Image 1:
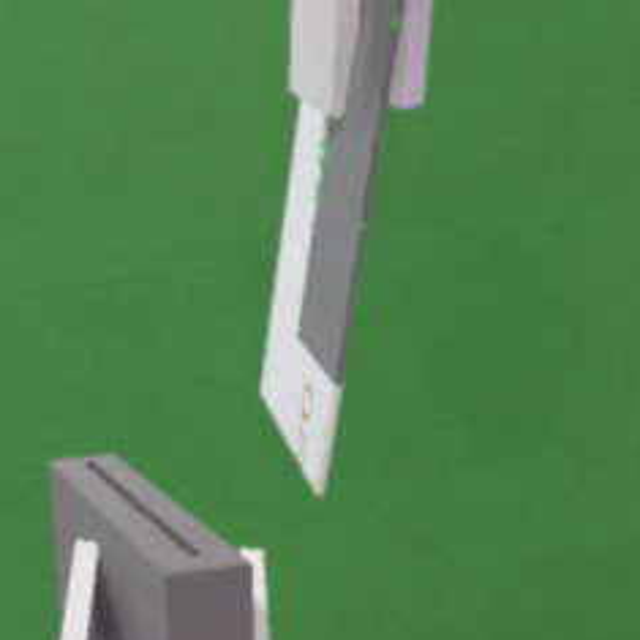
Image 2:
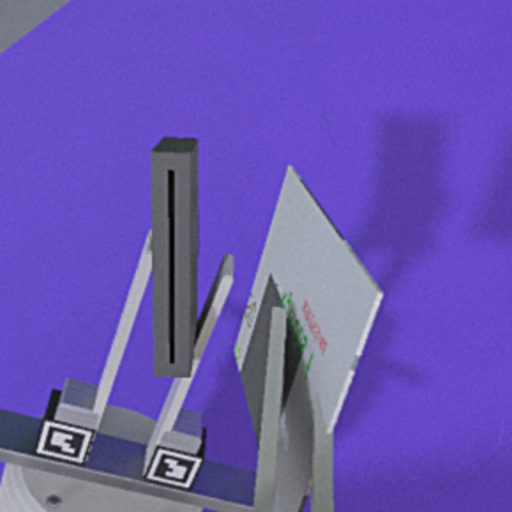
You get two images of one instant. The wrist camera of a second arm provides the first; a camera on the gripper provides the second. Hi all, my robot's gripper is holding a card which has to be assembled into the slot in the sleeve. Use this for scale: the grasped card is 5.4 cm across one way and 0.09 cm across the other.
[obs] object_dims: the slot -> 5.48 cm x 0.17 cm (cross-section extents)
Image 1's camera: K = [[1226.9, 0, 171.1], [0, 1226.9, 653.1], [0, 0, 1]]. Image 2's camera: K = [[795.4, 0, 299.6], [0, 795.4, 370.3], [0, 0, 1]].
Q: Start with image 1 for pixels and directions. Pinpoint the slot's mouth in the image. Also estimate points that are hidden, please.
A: [134, 502]
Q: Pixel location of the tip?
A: [287, 438]
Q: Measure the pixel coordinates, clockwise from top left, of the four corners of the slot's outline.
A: [84, 463], [94, 462], [202, 553], [188, 555]
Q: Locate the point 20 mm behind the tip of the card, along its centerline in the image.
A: [308, 296]
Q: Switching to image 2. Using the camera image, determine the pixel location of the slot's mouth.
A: [171, 271]
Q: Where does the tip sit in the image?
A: [261, 262]
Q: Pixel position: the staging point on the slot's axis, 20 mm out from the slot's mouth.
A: [165, 291]
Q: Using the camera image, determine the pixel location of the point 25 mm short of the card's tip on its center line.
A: [276, 298]
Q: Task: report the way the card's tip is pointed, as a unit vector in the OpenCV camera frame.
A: [-0.18, -0.47, 0.87]
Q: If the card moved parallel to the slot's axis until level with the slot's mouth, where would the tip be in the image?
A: [261, 257]
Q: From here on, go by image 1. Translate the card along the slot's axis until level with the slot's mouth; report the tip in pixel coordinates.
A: [287, 475]
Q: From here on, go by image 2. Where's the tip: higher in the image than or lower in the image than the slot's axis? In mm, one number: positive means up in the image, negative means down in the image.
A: 4
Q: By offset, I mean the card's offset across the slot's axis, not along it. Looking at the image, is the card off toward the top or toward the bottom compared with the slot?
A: It's off toward the top of the image.
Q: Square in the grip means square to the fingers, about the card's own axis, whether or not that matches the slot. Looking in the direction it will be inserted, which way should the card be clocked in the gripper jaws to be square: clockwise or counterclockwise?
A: Counterclockwise
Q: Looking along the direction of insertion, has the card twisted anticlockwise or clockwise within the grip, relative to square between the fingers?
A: clockwise
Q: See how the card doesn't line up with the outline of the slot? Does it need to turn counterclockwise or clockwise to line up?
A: counterclockwise
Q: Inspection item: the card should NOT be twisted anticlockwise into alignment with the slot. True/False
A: False
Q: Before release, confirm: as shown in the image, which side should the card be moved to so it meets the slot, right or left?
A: Left
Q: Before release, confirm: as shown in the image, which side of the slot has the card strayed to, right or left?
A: Right
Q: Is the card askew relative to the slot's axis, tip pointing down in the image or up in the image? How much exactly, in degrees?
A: Up, 6°
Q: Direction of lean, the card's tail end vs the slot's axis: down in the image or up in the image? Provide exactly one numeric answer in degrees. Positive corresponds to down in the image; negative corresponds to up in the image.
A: 6
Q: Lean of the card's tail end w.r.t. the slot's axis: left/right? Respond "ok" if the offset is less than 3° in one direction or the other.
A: Right
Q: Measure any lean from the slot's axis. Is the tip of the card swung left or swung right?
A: It's swung left.
